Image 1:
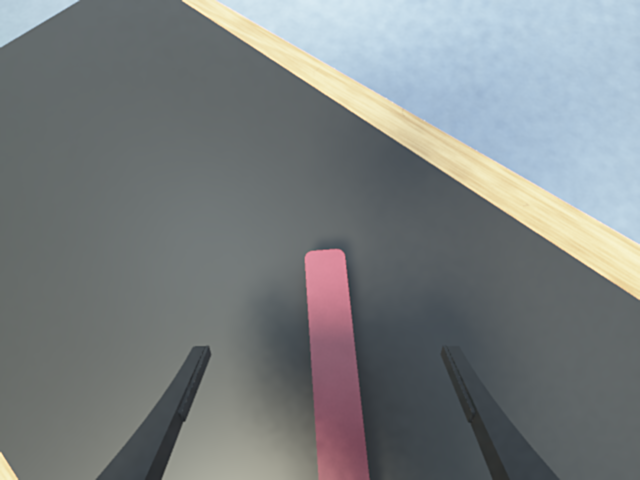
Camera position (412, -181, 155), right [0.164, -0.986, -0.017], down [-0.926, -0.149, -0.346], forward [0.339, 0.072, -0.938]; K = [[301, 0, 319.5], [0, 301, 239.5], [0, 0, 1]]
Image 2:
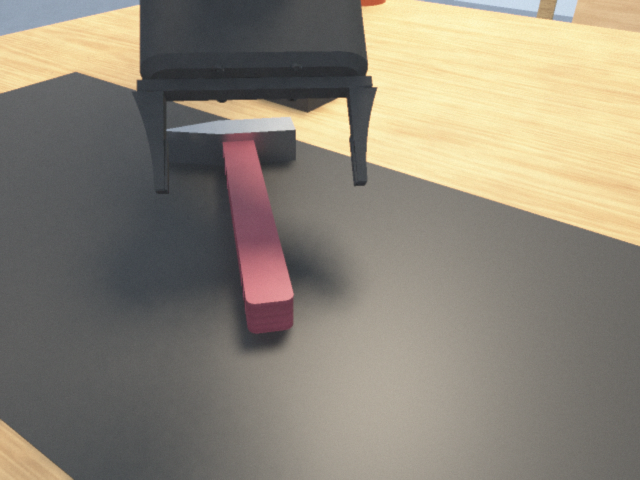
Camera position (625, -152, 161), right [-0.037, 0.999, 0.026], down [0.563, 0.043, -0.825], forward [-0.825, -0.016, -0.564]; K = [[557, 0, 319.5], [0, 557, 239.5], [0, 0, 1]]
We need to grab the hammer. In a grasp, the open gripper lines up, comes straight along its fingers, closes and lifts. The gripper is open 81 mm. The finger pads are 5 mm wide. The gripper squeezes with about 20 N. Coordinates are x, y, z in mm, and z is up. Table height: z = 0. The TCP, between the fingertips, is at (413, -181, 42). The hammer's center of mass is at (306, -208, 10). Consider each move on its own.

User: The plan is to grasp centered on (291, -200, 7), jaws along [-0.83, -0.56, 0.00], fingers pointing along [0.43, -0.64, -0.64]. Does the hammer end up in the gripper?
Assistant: Yes.

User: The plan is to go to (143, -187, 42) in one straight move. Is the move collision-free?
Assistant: Yes.

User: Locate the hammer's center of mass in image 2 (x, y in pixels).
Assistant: (242, 148)

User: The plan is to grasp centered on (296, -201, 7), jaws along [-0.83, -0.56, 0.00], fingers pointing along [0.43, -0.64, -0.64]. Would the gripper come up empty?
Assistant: No

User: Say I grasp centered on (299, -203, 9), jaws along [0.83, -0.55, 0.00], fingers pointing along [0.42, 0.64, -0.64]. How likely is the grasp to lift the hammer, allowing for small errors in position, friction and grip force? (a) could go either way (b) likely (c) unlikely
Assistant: b
